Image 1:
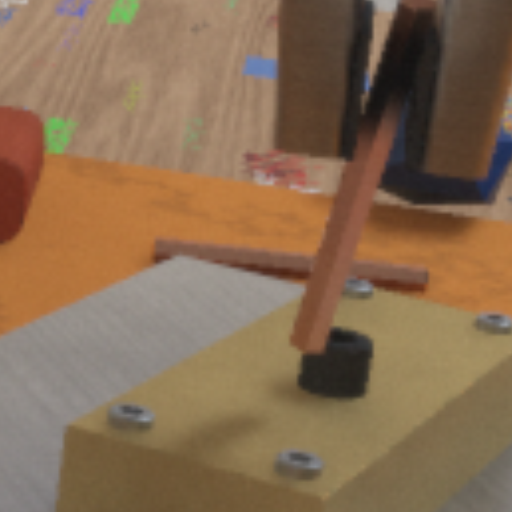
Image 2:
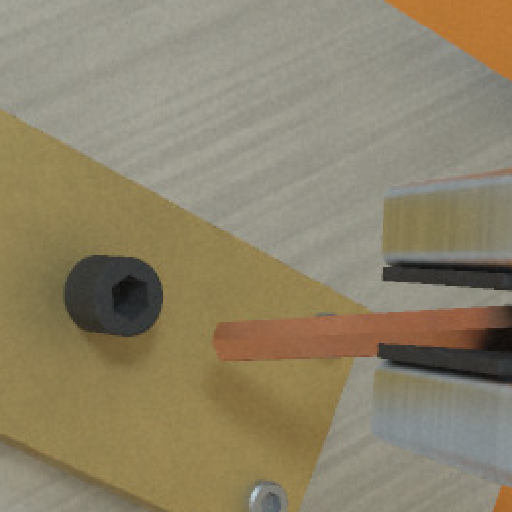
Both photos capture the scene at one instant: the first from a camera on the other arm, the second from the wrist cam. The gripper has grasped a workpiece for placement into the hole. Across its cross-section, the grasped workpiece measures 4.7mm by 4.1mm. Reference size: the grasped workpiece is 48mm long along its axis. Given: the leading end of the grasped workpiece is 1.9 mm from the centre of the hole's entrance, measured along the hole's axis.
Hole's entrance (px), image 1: (339, 336)
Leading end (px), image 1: (306, 344)
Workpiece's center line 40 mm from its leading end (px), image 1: (398, 62)
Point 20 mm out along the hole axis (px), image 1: (362, 183)
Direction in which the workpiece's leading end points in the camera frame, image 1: [-0.24, 0.81, 0.54]
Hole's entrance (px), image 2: (130, 297)
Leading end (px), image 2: (223, 341)
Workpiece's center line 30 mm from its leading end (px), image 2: (493, 329)
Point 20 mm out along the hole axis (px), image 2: (246, 310)
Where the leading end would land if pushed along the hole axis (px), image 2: (212, 340)
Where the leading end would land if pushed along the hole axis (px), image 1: (303, 358)
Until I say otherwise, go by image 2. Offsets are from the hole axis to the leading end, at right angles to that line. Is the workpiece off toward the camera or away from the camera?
away from the camera
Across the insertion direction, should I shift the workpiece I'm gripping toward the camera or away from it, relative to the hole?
I should shift it toward the camera.
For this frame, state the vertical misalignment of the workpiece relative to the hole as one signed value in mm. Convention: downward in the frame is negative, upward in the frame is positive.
-3.5 mm
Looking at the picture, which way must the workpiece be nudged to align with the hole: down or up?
Up
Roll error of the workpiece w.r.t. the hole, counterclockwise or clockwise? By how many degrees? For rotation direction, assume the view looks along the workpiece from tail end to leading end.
Counterclockwise, 20°
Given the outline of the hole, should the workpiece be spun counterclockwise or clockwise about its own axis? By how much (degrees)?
Clockwise, 20°
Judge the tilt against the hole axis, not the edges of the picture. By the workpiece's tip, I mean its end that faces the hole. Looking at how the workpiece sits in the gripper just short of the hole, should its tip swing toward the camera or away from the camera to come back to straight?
Its tip should swing 17° away from the camera.
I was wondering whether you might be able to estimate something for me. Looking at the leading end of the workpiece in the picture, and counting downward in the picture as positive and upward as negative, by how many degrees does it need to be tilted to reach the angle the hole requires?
-9°
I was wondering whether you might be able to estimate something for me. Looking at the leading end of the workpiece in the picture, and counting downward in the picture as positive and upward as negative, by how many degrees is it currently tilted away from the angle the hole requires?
+9°
